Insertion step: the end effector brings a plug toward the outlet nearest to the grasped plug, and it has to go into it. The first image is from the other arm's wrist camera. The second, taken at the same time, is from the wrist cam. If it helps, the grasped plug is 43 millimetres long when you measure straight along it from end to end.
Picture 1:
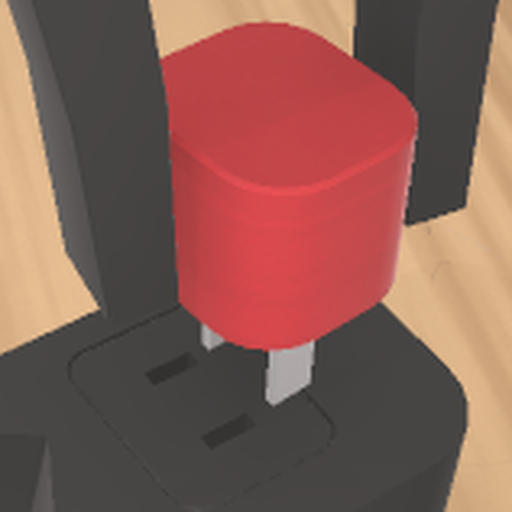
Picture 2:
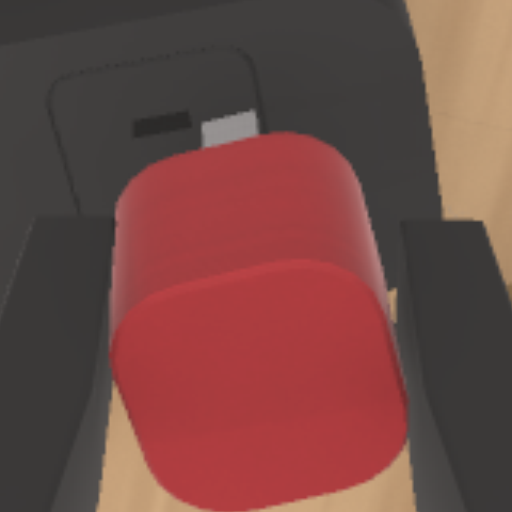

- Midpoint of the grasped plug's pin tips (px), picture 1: (255, 365)
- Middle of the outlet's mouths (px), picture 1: (199, 399)
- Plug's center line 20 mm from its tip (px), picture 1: (264, 250)
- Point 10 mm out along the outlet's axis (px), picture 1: (203, 346)
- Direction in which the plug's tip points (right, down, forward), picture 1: [-0.06, 0.70, 0.72]
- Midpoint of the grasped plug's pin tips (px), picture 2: (243, 164)
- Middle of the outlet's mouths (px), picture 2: (171, 168)
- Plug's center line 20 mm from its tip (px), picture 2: (251, 261)
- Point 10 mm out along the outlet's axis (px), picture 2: (172, 217)
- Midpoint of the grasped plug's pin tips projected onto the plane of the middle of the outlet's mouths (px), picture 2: (242, 157)
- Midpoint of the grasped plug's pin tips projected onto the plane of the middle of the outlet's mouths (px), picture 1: (254, 373)
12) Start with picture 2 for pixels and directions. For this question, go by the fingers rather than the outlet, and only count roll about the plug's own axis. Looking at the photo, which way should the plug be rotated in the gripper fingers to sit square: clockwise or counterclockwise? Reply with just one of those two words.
clockwise
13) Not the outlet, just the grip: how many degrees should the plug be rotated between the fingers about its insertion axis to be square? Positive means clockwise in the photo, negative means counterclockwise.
15°
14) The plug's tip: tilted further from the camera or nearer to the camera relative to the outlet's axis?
Further
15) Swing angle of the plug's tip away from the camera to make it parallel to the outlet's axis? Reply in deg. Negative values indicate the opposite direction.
-2
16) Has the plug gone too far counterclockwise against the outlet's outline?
Yes
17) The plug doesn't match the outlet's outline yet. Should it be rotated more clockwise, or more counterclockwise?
It should be rotated more clockwise.
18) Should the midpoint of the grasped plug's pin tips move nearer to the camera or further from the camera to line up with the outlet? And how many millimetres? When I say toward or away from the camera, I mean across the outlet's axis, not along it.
1 mm further
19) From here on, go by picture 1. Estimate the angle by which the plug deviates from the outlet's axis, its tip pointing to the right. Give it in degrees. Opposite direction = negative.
1
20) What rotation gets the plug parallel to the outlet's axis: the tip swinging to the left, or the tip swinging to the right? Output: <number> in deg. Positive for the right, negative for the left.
-1
